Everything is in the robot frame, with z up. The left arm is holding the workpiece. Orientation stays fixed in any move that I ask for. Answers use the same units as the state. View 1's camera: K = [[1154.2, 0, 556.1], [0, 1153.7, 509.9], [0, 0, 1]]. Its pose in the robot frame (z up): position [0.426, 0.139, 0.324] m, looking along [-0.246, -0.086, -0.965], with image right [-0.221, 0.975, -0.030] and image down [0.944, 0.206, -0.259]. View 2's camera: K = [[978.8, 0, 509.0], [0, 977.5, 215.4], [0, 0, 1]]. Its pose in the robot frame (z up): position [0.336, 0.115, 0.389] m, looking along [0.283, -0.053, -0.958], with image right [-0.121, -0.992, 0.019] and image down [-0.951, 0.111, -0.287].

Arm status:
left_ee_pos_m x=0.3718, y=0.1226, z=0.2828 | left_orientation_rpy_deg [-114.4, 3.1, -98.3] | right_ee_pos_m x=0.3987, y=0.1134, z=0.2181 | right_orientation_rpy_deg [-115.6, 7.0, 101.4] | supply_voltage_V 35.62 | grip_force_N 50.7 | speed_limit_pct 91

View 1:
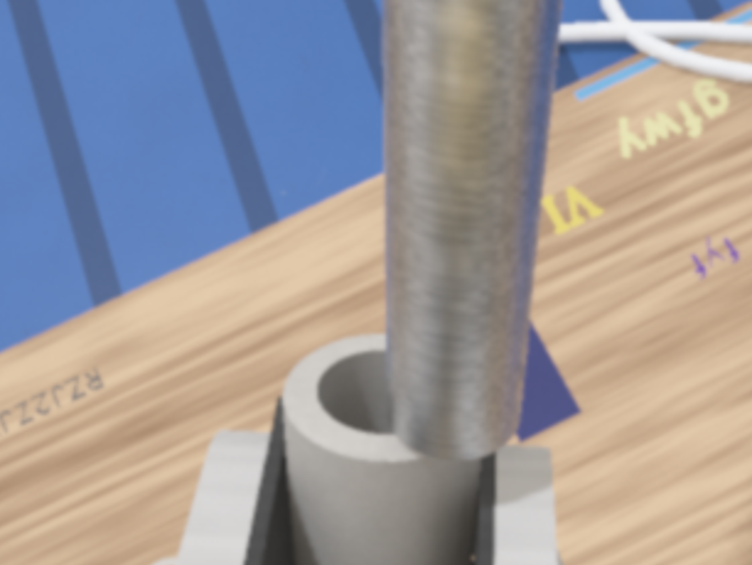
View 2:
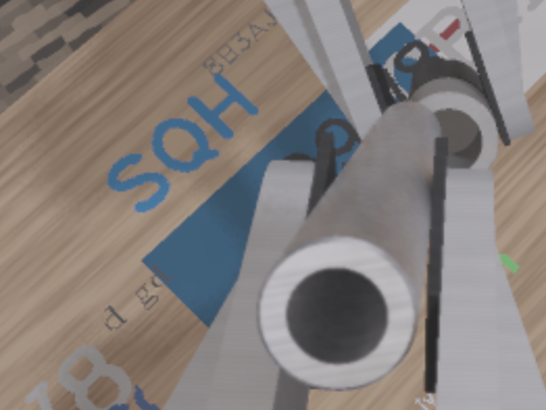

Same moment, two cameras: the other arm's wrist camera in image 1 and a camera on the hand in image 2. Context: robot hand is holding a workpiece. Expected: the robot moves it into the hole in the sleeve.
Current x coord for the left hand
0.3718
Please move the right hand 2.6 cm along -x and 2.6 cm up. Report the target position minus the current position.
x=-0.0260, y=0.0000, z=0.0260
